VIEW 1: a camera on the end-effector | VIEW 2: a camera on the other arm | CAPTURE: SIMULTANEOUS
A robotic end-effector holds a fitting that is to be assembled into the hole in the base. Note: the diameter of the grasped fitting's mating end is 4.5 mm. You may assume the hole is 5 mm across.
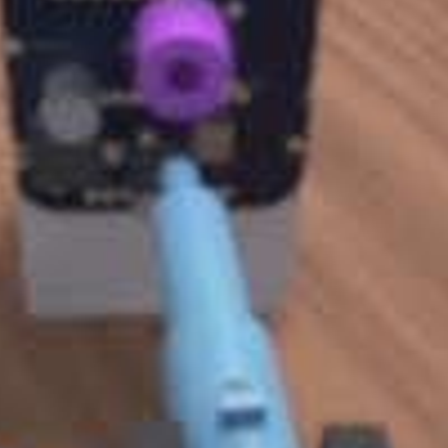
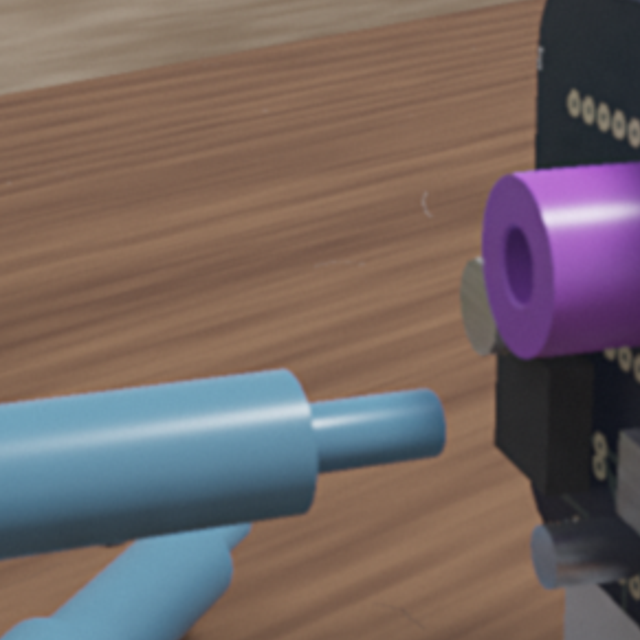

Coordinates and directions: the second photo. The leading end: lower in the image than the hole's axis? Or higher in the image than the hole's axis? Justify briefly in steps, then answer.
Leading end at (432, 422), hole at (516, 266)
Gap along the axis ≈ 5.1 mm
Pushed straight in, it lands at (506, 414)
Its miss has a component of 145.8 px toward the bottom of the picture
Scale that way ≈ 15.51 px/mm
Offset = 145.8 / 15.51 = 9.4 mm
Answer: Lower

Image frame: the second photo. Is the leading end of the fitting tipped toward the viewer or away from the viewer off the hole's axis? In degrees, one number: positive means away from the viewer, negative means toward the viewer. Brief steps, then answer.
If it were straight, the fitting would be seen about 71° from end-on
It's seen about 67° from end-on
Its rear end leans 71 - 67 = 4° toward the viewer, so its leading end points away from the viewer
Answer: 4

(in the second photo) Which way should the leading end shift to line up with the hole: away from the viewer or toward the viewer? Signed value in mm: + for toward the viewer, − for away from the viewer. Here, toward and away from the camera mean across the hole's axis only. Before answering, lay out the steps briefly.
The second photo: leading end at (432, 422), hole at (516, 266)
The first photo: leading end at (177, 172), hole at (184, 78)
Let g be the gap along the axis, d the offset away from the second photo's camera, and s the offset downward in the second photo
s ≈ 9.4 mm
In the second photo it looks 6.4 mm out along the axis: 0.93 g + 0.38 d - 0.02 s = 6.4
In the first photo it looks -2.2 mm across the axis (right is positive): -0.96 d + 0.26 s = -2.2
Solving: g = 5.1 mm, d = 4.8 mm
Answer: 4.8
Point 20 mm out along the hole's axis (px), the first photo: (194, 172)
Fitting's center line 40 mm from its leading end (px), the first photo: (222, 388)
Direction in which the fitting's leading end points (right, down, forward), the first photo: [-0.12, -0.69, 0.71]
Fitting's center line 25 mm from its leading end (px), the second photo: (55, 474)
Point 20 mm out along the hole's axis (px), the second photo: (210, 296)
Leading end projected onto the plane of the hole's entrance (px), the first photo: (175, 149)
